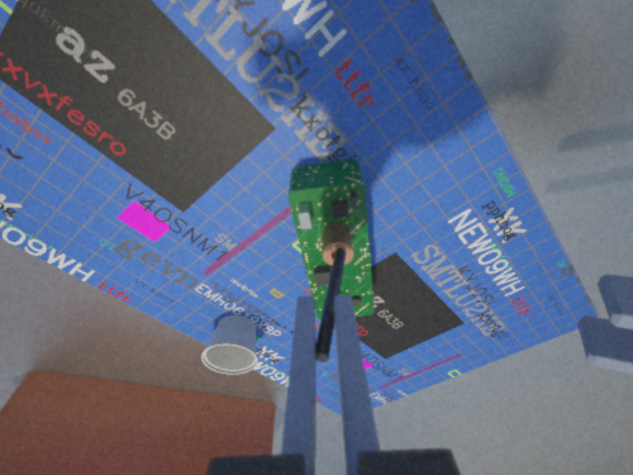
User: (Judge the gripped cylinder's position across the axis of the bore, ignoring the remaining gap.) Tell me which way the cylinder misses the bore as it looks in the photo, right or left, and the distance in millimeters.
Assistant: Right, 1 millimeter
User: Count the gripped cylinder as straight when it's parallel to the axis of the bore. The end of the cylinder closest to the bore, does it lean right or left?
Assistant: It leans right.
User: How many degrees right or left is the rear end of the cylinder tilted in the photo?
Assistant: 11° left.
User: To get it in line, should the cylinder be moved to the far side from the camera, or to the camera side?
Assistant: To the far side from the camera, 4 mm.
